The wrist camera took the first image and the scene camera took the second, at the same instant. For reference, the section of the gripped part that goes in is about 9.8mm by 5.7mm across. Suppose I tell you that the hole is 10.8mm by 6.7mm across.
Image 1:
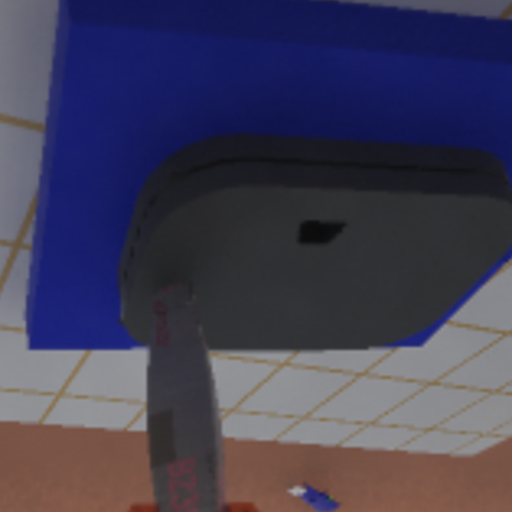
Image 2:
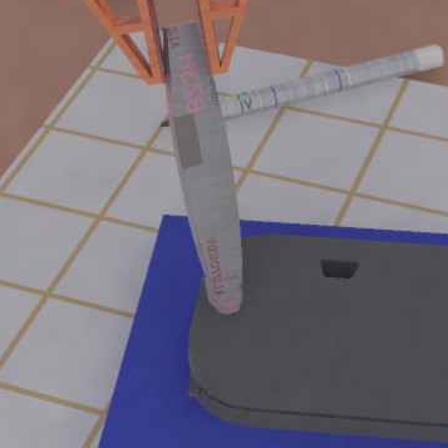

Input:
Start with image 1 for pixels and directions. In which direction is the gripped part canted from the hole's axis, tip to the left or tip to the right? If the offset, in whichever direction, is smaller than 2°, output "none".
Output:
none
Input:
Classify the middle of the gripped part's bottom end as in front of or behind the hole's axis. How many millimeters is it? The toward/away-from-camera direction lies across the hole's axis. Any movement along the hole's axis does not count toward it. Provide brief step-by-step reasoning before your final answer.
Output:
Image 1: tip at (173, 291), hole at (319, 233)
Image 2: tip at (230, 310), hole at (338, 268)
Let g be the gap along the axis, d the offset away from image 1's camera, and s the offset to the right in image 1
s ≈ -33.9 mm
In image 1 it looks 1.4 mm out along the axis: 0.81 g + 0.58 d + 0.07 s = 1.4
In image 2 it looks -11.4 mm out along the axis: 0.72 g - 0.64 d + 0.25 s = -11.4
Solving: g = 0.8 mm, d = 5.4 mm
So: 5.4 mm behind
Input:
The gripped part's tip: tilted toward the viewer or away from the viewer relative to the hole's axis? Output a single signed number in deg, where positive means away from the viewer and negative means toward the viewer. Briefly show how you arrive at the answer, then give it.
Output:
If it were straight, the gripped part would be seen about 56° from end-on
It's seen about 34° from end-on
Its back end leans 56 - 34 = 22° toward the viewer, so its tip points away from the viewer
So: +22
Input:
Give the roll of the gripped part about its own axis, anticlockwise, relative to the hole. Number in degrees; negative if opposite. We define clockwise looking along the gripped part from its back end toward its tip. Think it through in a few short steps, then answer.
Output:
Across its tip, its midline runs from (162, 294) to (185, 287)
Matched to the hole, that would run from (162, 289) to (185, 292)
So it's rolled about 31° anticlockwise
So: +31
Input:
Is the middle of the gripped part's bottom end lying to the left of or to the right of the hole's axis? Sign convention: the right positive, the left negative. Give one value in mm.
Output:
-33.9
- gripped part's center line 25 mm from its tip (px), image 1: (179, 358)
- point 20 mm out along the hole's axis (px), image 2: (338, 215)
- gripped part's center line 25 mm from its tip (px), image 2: (215, 225)
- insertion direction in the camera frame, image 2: [0.02, 0.83, 0.55]
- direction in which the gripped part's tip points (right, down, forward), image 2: [0.16, 0.96, 0.21]
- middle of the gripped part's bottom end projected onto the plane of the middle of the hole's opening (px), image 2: (230, 312)
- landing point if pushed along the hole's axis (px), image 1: (173, 288)
